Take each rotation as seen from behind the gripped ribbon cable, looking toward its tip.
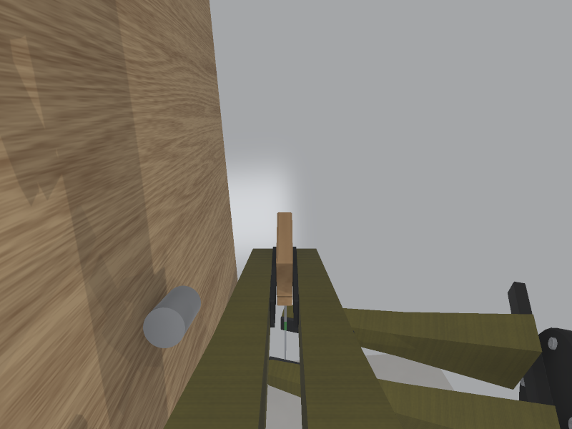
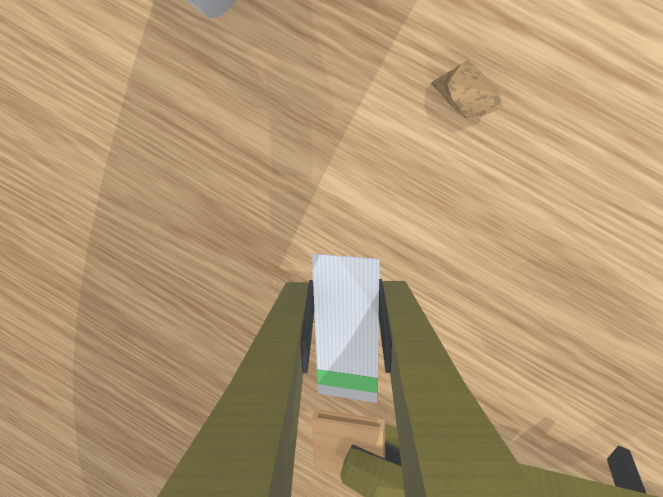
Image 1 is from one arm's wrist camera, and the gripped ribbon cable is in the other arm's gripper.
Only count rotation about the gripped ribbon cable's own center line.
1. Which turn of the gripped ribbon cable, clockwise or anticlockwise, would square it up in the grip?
anticlockwise
